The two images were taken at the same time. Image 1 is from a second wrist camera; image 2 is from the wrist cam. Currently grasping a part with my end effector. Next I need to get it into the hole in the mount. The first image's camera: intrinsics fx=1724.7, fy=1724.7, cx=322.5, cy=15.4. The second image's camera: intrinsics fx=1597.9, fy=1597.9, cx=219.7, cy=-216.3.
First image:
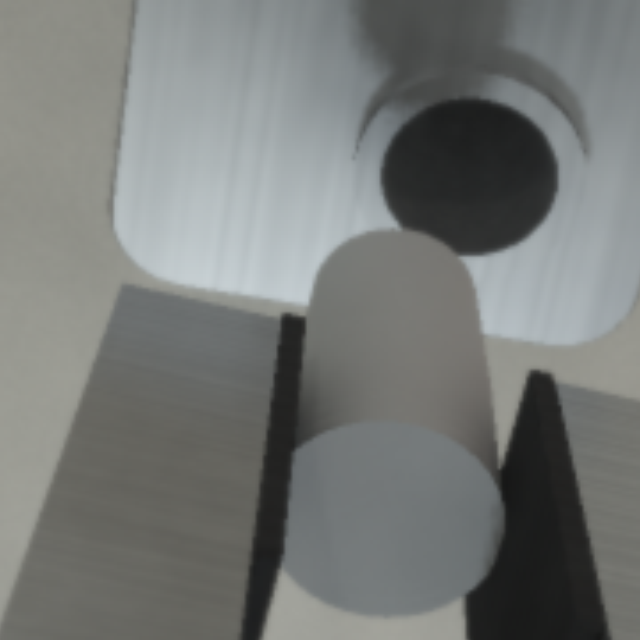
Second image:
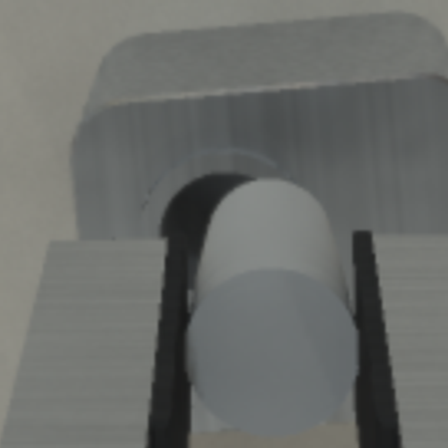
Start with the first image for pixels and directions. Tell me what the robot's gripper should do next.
Shift the part 6 mm to the right and 4 mm toward the viewer. Then push it straight in.
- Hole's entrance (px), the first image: [469, 178]
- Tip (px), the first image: [394, 301]
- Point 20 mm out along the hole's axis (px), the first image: [473, 303]
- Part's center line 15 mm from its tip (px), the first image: [389, 413]
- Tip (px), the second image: [269, 239]
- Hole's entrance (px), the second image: [225, 236]
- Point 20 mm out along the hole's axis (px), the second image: [221, 309]
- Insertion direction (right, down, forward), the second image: [0.02, -0.09, 1.00]
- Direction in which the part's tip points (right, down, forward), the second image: [0.02, -0.09, 1.00]
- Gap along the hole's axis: 14 mm
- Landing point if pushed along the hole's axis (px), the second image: [268, 193]
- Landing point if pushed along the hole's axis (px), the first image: [397, 215]
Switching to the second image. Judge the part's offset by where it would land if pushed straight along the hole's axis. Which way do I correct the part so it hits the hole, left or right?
left
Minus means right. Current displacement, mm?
-5 mm
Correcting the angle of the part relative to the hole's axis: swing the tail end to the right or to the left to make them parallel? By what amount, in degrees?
0°
